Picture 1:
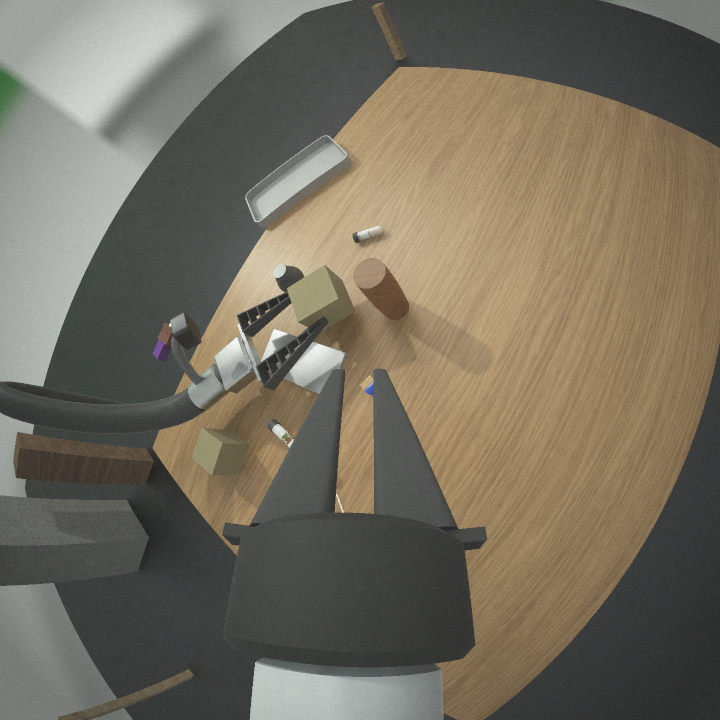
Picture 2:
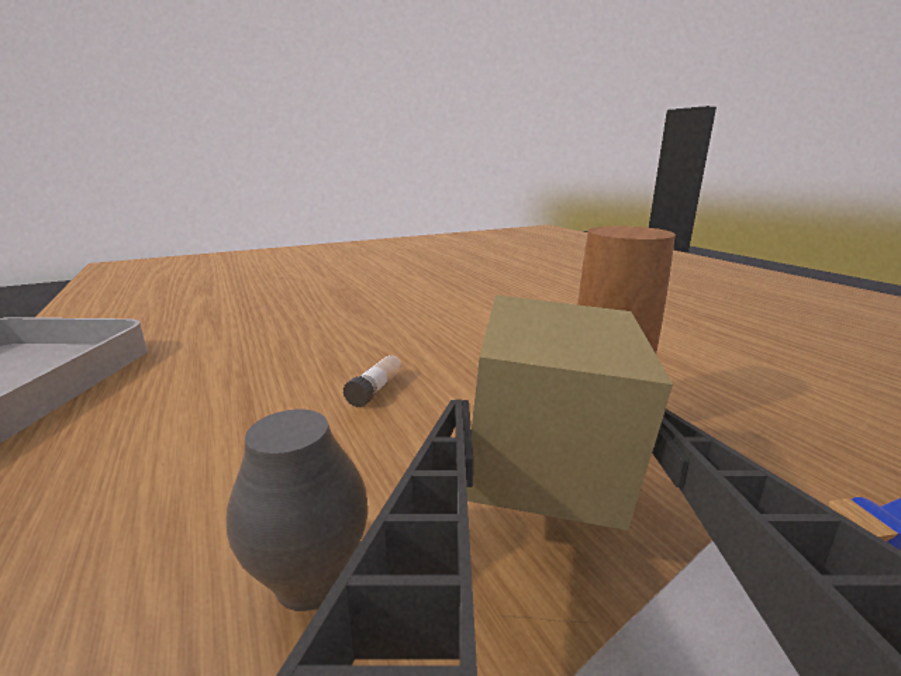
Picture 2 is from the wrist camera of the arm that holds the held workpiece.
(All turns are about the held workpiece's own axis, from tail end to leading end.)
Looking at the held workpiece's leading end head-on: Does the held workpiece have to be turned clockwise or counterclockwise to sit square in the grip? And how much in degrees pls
Clockwise, 4°

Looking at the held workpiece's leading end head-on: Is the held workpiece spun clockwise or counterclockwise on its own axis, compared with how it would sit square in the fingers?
Counterclockwise

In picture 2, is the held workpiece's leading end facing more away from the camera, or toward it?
Away

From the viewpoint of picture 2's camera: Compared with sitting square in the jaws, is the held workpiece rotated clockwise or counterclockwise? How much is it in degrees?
Clockwise, 4°
